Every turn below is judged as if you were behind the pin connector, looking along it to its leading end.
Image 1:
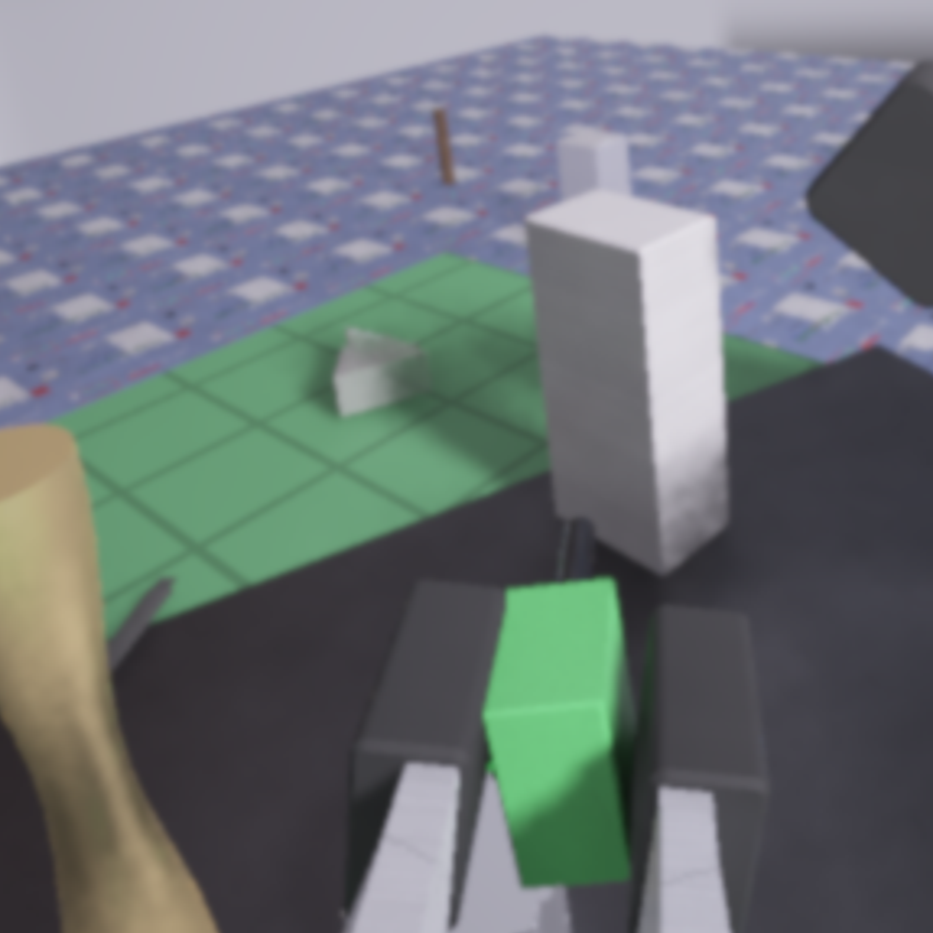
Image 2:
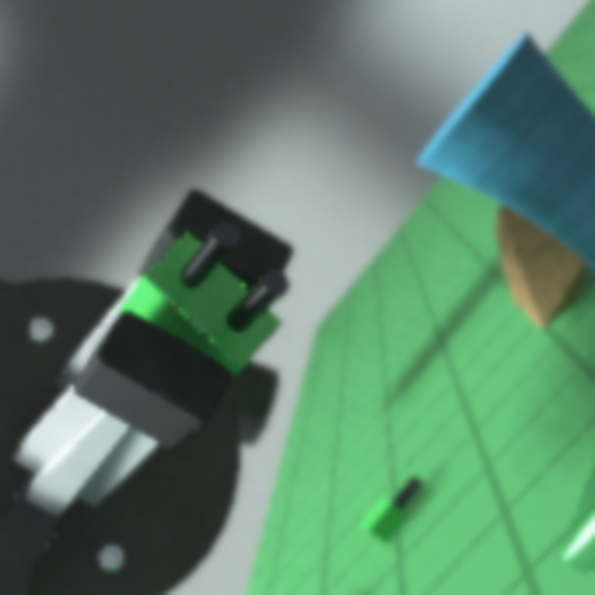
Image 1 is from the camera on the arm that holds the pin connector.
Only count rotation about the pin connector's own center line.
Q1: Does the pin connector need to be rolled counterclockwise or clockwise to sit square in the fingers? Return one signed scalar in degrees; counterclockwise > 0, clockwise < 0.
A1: -14.3
